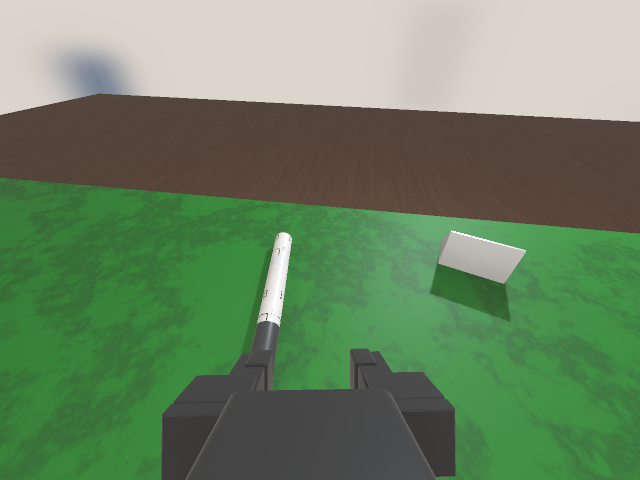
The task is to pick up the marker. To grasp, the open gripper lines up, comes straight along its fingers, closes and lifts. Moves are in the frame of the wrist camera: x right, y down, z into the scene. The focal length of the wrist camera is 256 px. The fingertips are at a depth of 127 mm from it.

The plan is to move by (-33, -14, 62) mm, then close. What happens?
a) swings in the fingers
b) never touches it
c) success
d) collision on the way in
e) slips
c

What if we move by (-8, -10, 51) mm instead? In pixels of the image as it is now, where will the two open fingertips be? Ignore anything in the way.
(274, 317) and (329, 316)

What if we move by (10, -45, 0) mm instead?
(292, 276) and (368, 276)

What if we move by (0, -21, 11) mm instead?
(276, 320) and (347, 319)

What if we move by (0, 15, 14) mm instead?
(277, 384) and (346, 382)
